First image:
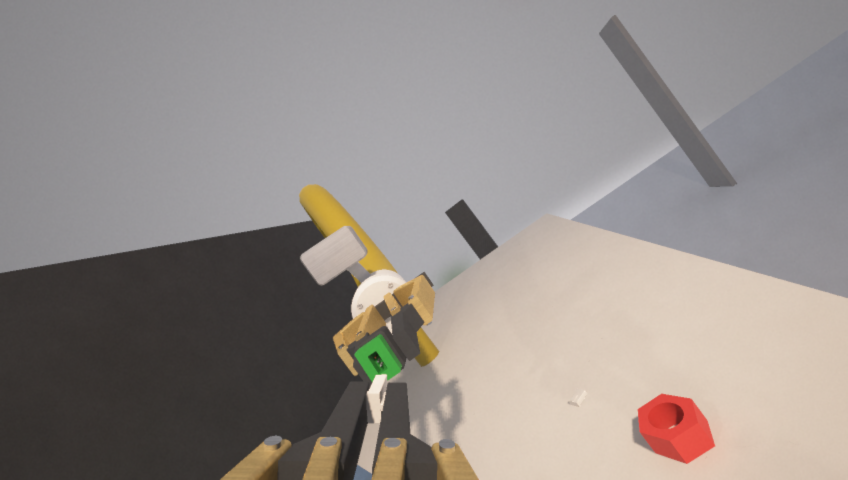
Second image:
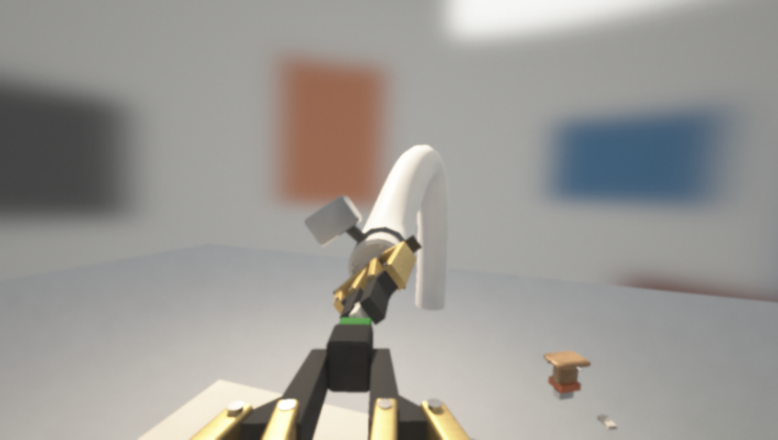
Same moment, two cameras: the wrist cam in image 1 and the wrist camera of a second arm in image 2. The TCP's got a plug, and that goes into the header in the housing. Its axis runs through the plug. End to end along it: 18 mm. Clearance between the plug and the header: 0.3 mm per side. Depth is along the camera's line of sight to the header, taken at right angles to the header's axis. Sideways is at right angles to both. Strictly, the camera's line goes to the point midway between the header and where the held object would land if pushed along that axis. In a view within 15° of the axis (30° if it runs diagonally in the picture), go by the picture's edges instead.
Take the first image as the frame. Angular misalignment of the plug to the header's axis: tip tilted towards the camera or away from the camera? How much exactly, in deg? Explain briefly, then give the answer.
If it were straight, the plug would be seen about 21° from end-on
It's seen about 29° from end-on
Its tail end leans 29 - 21 = 8° away from the camera, so its tip points towards the camera
So: towards, 8°

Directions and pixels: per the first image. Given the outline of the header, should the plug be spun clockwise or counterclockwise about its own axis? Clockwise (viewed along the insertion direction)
counterclockwise
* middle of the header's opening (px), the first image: (377, 362)
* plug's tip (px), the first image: (382, 385)
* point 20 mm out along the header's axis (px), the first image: (371, 375)
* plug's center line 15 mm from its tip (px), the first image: (375, 404)
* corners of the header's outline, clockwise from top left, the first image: (367, 356), (376, 350), (387, 368), (379, 374)
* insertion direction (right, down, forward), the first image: [0.01, 0.06, 1.00]
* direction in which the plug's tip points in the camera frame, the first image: [0.07, -0.07, 1.00]
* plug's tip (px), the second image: (356, 321)
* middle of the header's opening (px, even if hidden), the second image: (356, 337)
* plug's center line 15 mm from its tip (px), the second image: (362, 312)
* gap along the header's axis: 26.9 mm
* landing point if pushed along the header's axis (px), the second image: (349, 346)
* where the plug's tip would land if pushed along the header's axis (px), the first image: (389, 366)

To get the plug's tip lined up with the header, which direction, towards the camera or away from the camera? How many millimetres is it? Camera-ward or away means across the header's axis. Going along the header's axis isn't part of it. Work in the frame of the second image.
towards, 6.1 mm

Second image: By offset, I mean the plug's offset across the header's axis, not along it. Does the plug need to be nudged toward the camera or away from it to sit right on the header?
Toward it
